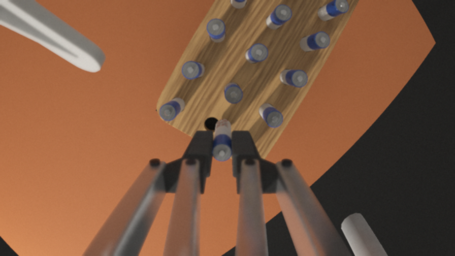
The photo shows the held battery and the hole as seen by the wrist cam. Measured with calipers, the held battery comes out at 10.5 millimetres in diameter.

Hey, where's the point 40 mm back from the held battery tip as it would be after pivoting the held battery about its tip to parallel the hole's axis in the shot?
[222, 144]

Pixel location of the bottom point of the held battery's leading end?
[223, 132]

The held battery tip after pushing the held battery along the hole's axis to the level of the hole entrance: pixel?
[223, 124]

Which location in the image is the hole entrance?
[211, 124]

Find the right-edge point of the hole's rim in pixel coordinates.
[219, 124]

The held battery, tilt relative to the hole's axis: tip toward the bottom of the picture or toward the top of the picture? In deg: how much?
Up, 4 degrees

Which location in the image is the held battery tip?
[223, 126]

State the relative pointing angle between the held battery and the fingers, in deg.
0 degrees

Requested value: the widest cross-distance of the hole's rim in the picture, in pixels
16 px

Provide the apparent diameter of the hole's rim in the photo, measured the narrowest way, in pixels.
15 px

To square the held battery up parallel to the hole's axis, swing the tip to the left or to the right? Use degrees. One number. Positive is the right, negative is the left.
-1

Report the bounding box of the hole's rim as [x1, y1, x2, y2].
[204, 117, 219, 132]
